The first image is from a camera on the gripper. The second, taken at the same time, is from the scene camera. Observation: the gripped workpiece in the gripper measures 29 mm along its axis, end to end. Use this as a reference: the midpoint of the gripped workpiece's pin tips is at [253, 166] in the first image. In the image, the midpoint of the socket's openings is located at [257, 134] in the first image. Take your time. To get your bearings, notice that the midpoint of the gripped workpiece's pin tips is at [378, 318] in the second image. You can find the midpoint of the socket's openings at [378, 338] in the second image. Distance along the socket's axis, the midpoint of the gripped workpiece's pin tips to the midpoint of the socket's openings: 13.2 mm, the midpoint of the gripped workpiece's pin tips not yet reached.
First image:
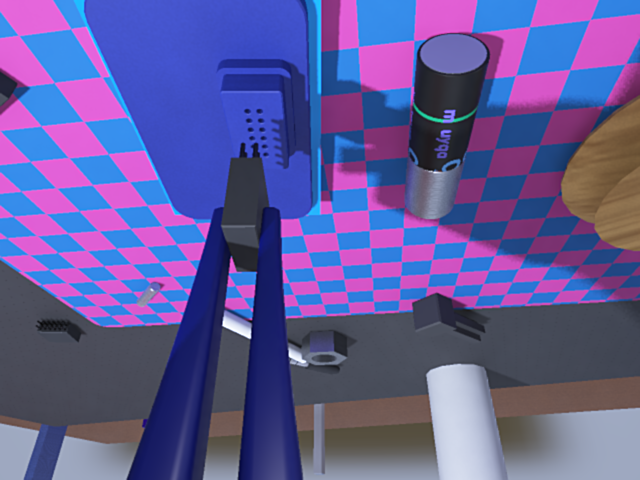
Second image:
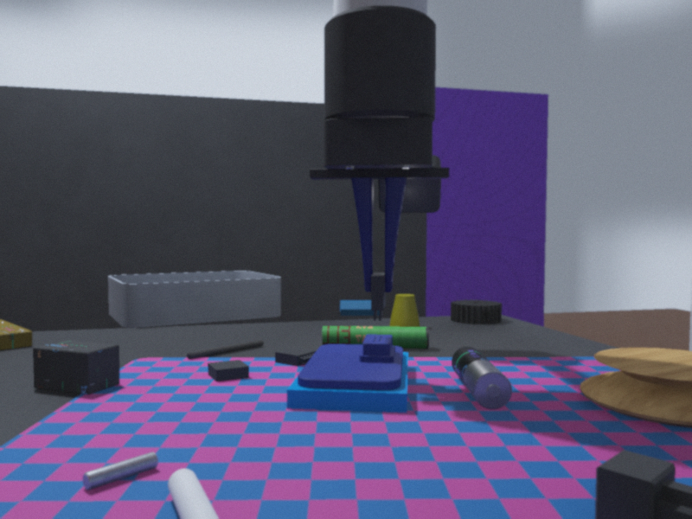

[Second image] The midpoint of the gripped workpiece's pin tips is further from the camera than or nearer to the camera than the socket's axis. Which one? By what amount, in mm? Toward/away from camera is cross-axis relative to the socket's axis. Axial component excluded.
Further, 0.1 mm
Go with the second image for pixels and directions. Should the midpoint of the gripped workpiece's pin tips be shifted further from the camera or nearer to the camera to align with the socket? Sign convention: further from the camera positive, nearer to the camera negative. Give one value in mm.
-0.1
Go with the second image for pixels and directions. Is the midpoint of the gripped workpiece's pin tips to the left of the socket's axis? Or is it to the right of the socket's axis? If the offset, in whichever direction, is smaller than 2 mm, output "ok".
ok
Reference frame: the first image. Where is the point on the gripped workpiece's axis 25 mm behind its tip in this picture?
[246, 239]
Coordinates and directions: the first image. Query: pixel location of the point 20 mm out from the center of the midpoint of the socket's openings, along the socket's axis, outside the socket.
[251, 185]
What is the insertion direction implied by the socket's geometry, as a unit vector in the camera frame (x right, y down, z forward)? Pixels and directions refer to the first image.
[0.00, -0.84, 0.55]
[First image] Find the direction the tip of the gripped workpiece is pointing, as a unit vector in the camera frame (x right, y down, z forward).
[-0.01, -0.84, 0.55]
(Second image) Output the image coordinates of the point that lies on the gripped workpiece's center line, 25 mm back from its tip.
[378, 279]
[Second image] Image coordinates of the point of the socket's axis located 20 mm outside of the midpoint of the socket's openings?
[378, 308]
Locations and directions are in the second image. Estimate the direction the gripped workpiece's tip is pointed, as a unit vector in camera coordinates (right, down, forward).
[-0.01, 1.00, 0.06]
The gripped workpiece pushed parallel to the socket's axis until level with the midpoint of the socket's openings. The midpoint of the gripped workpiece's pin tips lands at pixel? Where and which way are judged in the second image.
[378, 338]
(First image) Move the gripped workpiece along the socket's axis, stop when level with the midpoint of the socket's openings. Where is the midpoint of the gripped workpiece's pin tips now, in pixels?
[257, 134]
